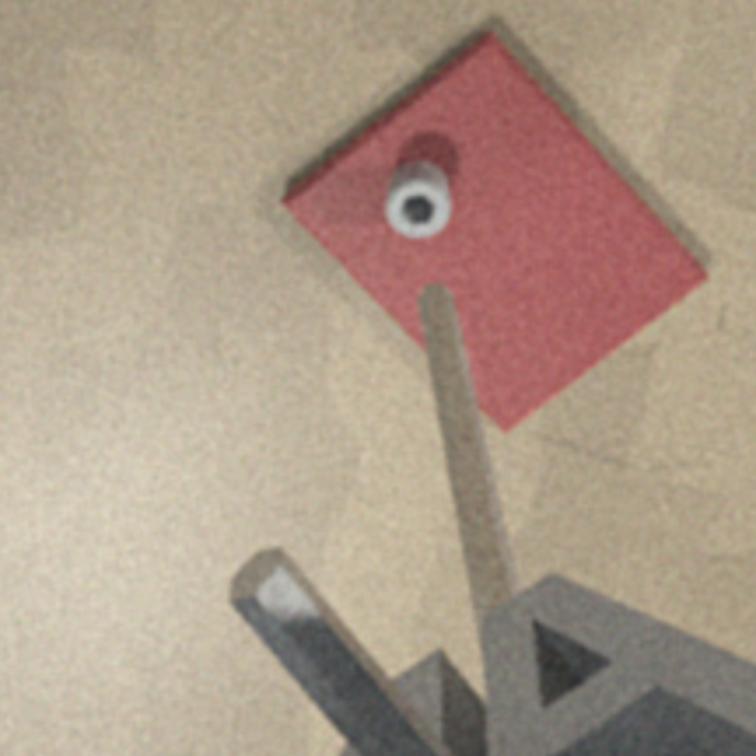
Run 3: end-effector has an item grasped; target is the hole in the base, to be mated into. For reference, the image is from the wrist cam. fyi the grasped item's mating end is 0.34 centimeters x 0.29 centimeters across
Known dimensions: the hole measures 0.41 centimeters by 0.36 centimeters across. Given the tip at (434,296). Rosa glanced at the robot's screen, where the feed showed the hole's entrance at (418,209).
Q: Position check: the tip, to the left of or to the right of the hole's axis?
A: Right

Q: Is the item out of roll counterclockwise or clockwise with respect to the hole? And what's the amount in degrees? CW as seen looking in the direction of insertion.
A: Can't tell exactly from this view: somewhere between 12 deg clockwise and 18 deg counterclockwise. A closer look or another angle would help.

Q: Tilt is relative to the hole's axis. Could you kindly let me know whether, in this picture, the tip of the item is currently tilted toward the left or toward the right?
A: The tip is tilted toward the left.

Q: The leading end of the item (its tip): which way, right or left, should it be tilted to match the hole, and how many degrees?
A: Right, 4°

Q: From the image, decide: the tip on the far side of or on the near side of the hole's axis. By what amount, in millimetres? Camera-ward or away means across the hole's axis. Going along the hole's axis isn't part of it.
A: 7.5 mm to the near side

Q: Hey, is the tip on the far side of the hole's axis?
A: No

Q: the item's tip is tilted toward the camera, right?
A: no

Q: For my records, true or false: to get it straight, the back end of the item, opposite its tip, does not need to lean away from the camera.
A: False

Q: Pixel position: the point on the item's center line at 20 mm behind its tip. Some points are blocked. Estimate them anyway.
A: (456,403)

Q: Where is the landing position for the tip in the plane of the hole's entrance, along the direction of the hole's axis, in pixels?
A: (429,146)

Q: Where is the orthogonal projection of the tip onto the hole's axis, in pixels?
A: (421,370)

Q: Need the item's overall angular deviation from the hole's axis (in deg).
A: 6
